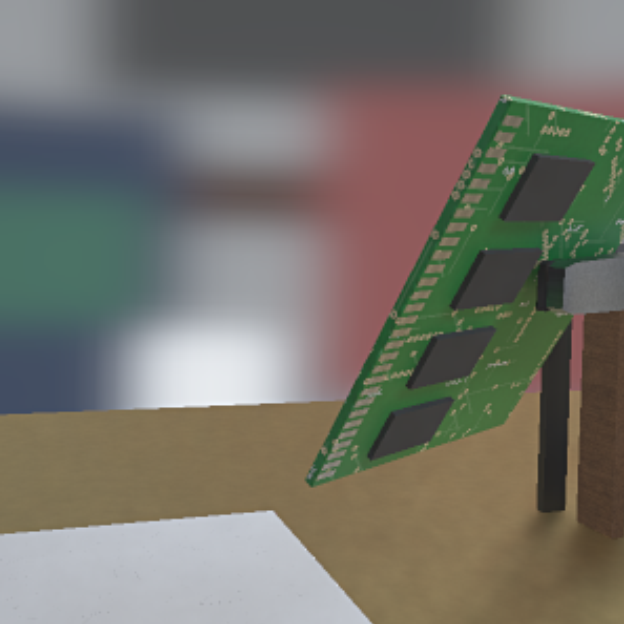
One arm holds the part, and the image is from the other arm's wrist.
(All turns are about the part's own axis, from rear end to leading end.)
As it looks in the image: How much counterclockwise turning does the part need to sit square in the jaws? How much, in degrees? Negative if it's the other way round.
29

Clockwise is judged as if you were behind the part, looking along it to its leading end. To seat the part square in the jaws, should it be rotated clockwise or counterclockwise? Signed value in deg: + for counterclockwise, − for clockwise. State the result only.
-29

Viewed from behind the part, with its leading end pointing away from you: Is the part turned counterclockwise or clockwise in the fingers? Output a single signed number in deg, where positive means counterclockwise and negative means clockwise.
29

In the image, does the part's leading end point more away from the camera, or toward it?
toward
